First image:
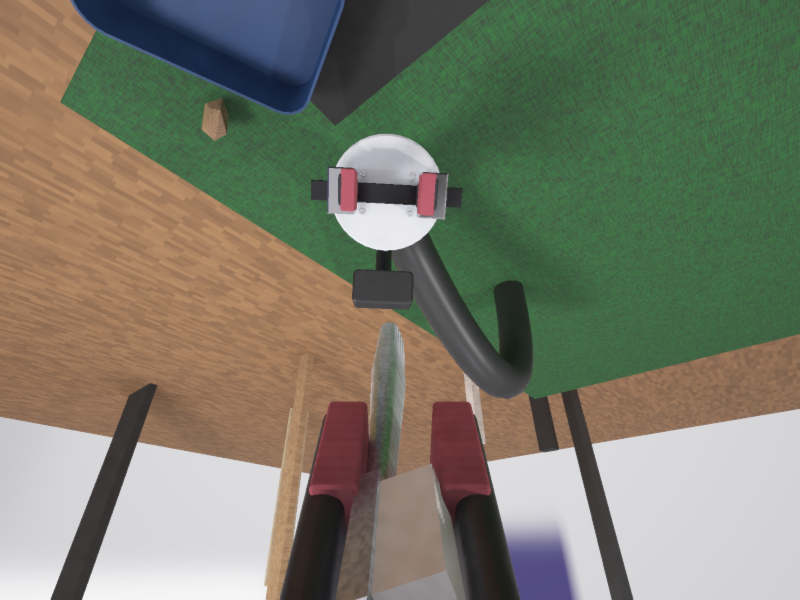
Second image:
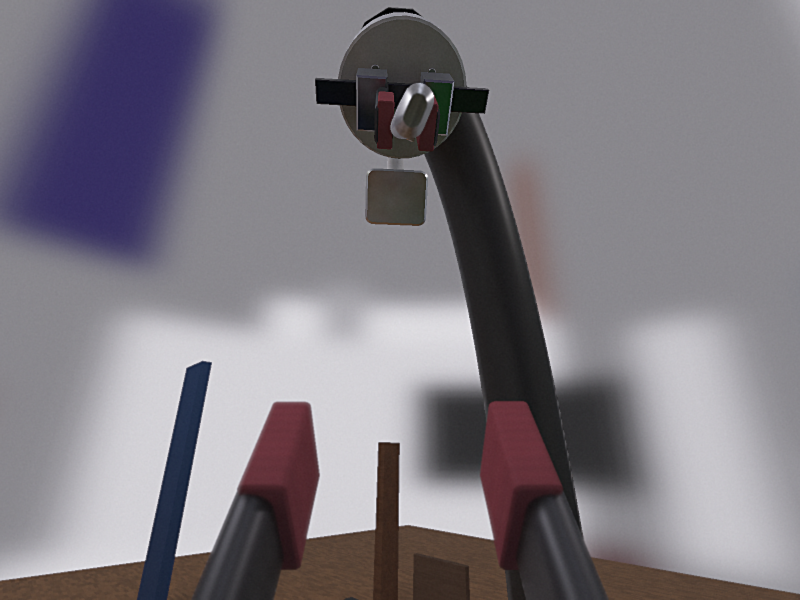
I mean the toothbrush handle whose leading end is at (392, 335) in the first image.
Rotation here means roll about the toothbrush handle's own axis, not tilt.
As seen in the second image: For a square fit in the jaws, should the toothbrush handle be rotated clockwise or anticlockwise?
Anticlockwise
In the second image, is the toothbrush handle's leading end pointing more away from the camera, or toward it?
Toward
